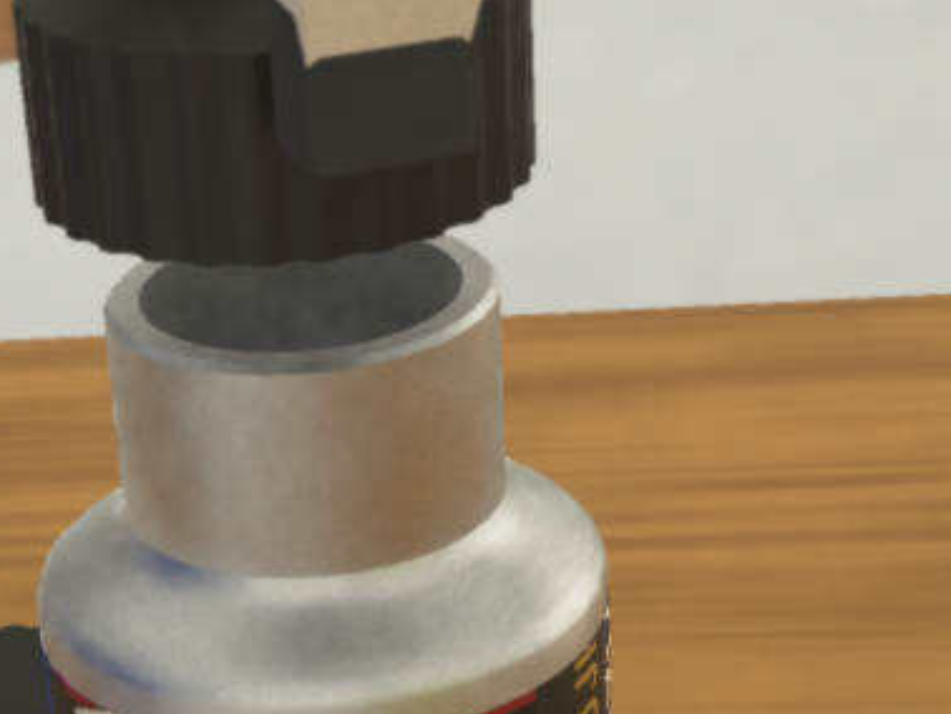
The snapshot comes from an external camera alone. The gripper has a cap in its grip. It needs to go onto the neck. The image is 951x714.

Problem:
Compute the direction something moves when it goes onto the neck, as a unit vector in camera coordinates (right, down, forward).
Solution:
[0.08, 0.85, 0.52]
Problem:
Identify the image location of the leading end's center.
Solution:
(284, 172)
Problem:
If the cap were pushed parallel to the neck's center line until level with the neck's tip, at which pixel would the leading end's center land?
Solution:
(293, 306)
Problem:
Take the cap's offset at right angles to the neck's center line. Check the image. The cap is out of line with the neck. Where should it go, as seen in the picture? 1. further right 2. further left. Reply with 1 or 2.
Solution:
1
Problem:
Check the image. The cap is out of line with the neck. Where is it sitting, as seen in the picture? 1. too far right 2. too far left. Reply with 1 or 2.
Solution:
2
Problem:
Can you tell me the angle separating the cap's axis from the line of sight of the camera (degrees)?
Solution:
70°
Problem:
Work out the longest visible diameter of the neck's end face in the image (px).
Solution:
381 px
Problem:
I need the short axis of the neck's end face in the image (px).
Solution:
143 px
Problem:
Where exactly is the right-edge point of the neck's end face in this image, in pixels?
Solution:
(490, 271)
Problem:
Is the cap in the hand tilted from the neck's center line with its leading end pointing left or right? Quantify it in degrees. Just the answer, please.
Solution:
0°
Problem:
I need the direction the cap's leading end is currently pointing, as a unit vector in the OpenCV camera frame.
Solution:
[0.08, 0.85, 0.52]
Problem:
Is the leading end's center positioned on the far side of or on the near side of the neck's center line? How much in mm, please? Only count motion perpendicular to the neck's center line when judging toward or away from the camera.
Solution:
Near side, 4 mm
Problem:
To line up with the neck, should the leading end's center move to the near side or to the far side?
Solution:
Far side
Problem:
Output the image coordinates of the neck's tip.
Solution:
(300, 286)
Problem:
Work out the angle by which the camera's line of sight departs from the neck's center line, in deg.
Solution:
68°
